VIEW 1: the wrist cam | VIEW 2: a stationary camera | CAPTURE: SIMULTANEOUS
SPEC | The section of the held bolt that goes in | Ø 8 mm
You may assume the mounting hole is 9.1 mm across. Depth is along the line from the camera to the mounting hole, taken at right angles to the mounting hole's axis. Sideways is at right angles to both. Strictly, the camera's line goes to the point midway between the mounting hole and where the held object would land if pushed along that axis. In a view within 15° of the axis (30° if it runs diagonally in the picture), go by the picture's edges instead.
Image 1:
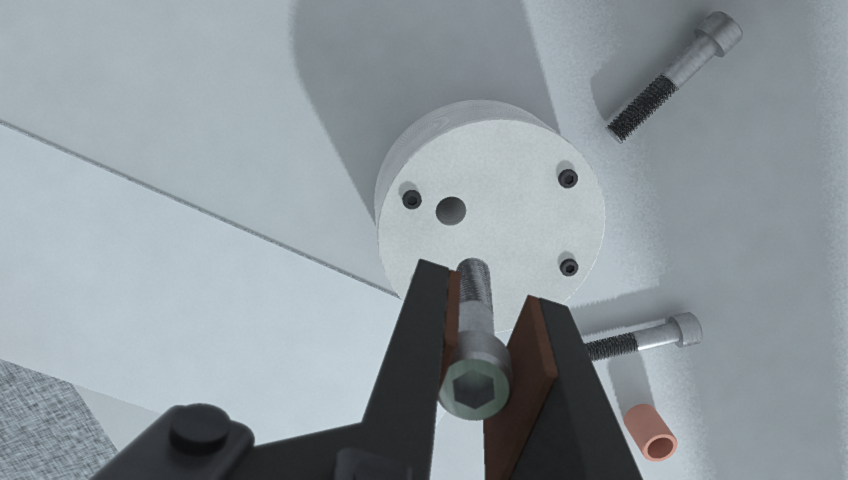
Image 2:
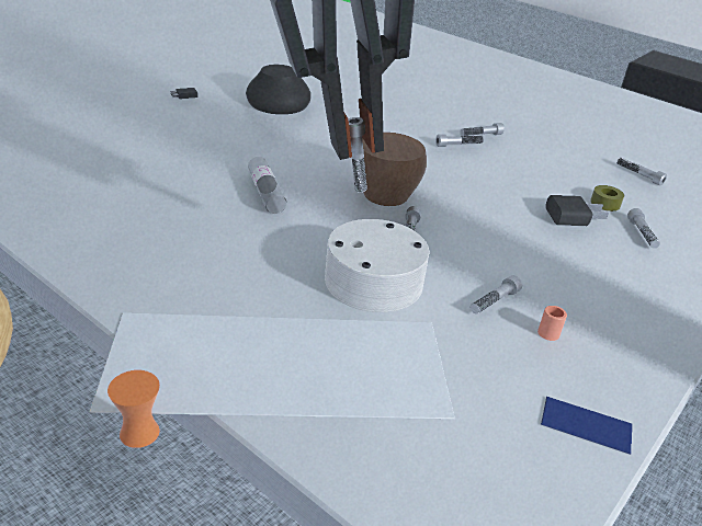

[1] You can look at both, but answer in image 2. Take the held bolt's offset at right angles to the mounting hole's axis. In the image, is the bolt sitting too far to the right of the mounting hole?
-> No
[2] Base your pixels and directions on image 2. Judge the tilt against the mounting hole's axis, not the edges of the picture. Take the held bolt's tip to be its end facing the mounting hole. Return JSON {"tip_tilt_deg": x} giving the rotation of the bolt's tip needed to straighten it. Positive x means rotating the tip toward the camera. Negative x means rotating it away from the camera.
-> {"tip_tilt_deg": 3}
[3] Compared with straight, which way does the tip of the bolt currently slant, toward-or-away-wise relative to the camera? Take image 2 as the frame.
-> Away from the camera
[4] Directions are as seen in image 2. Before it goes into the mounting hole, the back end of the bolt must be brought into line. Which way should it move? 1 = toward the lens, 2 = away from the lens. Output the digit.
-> 2
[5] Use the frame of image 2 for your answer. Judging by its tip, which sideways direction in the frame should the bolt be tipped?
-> Left
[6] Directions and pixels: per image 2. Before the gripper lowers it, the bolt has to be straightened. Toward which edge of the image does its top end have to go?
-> Right
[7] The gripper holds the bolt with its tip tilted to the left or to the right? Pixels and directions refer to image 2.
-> The tip is tilted to the right.
